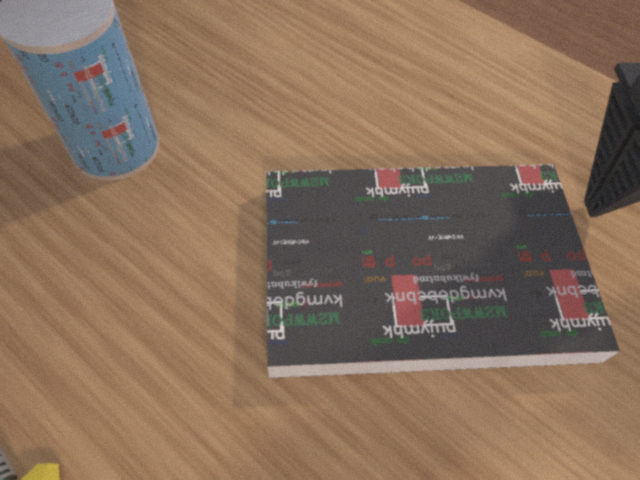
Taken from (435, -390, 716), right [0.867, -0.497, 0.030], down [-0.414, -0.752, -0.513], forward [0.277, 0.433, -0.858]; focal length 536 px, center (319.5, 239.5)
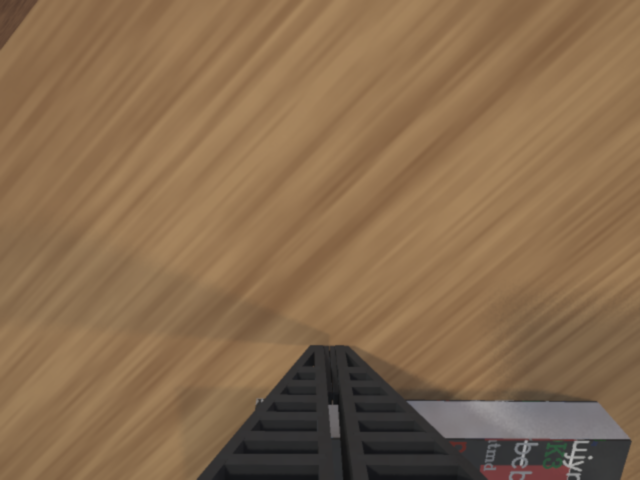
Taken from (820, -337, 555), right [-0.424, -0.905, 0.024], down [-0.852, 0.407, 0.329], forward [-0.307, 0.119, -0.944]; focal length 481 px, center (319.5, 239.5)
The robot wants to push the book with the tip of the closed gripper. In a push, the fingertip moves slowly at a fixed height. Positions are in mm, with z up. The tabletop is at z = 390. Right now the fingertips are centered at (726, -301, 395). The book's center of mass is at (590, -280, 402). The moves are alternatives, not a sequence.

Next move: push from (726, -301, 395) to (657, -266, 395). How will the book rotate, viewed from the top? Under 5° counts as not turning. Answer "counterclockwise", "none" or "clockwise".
counterclockwise

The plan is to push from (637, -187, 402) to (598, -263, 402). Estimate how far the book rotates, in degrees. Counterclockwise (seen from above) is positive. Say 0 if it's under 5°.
0

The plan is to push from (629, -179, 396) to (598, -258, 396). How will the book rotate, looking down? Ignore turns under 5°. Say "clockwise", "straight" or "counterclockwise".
straight

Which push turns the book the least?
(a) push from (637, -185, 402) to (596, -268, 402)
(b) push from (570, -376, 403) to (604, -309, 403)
(a)

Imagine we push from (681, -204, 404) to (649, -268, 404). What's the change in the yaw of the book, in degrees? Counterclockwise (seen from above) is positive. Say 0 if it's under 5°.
-14

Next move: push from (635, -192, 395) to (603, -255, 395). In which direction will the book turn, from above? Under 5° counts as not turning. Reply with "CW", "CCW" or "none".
none
